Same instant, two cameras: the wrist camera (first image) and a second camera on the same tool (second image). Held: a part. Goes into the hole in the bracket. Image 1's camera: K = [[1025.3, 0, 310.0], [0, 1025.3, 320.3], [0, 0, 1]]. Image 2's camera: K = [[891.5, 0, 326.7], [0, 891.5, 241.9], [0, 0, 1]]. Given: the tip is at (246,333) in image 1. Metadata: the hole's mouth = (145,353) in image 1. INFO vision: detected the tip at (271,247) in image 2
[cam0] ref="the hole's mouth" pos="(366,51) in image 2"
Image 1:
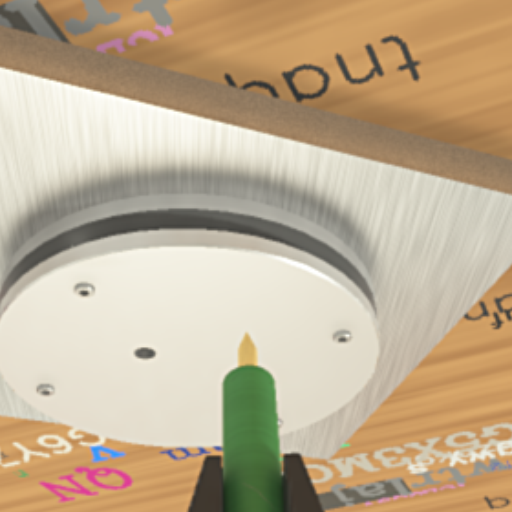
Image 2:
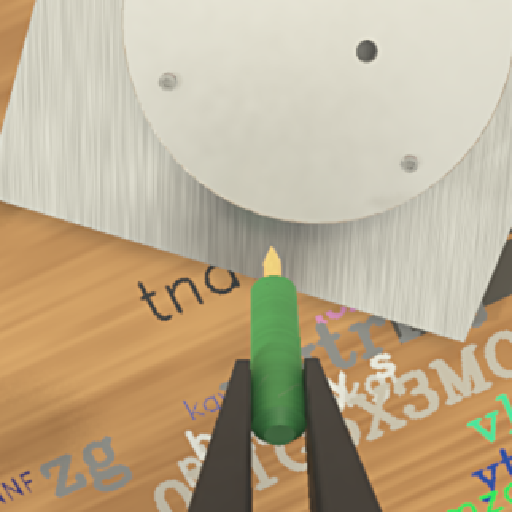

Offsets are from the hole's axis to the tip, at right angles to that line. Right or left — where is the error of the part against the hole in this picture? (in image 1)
Right
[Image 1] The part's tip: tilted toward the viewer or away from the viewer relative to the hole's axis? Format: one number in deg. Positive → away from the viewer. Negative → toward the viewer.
+20
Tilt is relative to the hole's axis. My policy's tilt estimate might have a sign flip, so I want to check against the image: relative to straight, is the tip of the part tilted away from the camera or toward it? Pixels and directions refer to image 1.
The tip is tilted away from the camera.
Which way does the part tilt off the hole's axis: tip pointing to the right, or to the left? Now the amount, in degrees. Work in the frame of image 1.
Right, 1°
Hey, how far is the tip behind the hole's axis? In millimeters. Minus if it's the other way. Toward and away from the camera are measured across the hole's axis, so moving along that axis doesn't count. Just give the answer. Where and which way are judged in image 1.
-39.1
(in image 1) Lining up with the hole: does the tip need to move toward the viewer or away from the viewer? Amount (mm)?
Away, 39.1 mm
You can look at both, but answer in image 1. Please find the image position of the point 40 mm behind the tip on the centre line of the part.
(253,495)
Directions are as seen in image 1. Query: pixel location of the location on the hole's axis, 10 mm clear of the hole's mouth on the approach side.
(143,393)
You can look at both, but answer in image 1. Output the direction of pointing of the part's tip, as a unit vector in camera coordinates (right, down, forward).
[-0.07, -0.59, 0.81]
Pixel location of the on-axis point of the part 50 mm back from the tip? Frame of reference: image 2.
(279,433)
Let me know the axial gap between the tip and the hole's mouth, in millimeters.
19.8 mm
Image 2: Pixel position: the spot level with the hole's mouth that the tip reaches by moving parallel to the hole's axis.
(269,223)
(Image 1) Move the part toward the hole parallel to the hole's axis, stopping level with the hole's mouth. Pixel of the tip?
(244,245)
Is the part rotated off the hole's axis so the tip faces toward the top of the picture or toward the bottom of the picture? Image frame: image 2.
Up
